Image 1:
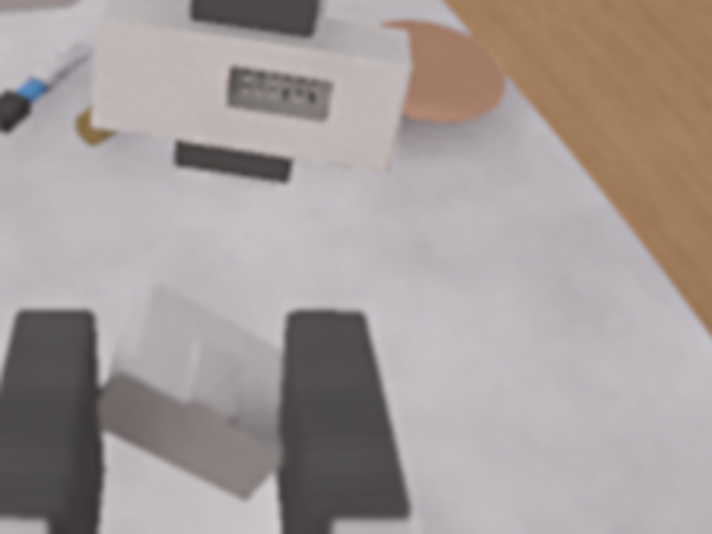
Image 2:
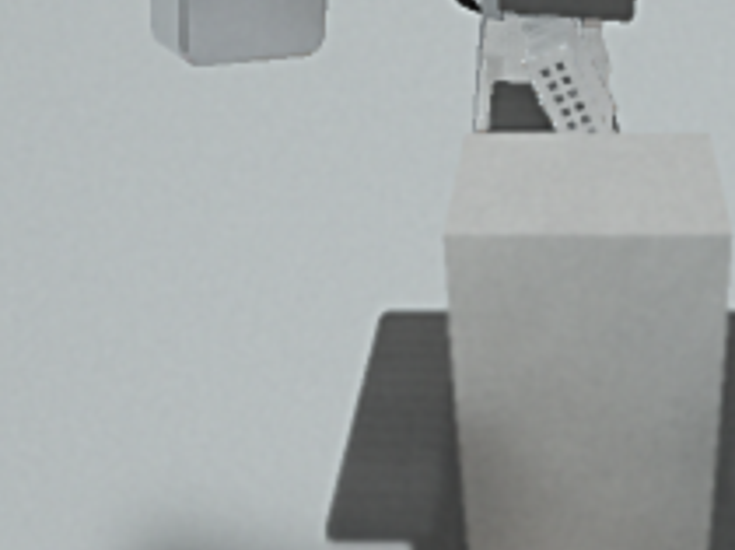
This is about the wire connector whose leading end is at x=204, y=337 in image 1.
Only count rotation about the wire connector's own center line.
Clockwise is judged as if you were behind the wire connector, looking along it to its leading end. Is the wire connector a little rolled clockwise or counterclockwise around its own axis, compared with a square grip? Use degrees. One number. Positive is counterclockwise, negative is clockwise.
-30
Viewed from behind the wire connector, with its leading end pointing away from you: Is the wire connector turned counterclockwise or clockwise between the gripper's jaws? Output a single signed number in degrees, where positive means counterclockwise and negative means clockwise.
-30
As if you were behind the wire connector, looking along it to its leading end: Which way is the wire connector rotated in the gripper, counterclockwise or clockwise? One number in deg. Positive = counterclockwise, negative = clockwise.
-30
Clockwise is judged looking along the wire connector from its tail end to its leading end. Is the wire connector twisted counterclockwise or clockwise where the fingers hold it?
clockwise
